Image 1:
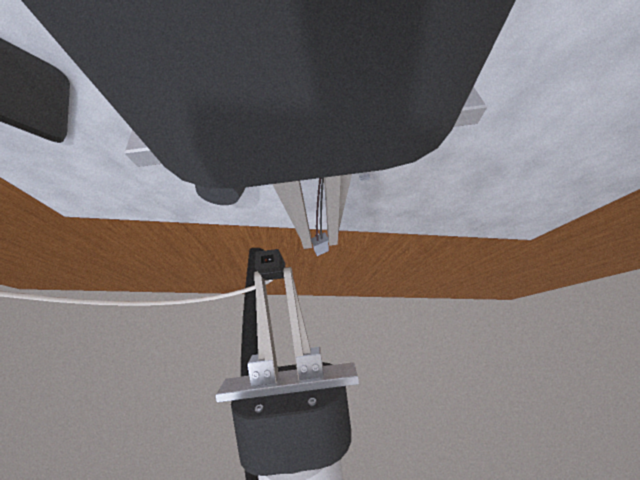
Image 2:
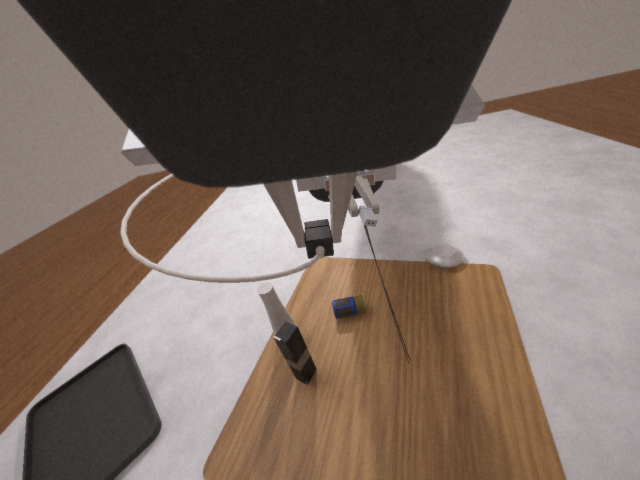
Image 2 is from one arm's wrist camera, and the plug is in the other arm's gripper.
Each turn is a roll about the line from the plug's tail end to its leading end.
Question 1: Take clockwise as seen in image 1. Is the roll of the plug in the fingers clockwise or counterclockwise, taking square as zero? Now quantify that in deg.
Counterclockwise, 18 degrees
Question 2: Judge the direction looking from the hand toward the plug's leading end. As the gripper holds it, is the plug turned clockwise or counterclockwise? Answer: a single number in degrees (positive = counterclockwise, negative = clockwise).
18
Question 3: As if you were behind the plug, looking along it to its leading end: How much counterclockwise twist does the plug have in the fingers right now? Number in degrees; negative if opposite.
18
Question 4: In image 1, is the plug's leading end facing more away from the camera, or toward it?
Away
